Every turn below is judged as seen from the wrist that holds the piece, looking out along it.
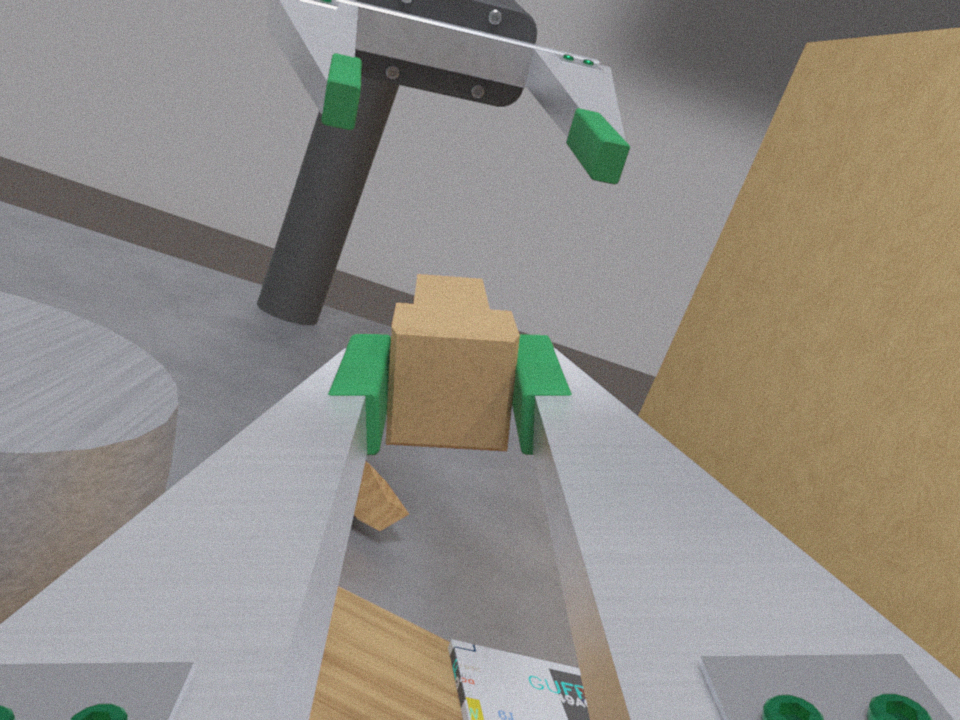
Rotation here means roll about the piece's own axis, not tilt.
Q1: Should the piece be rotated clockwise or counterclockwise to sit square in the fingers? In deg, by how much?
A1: 4.1° counterclockwise
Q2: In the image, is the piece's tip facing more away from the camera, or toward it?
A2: away
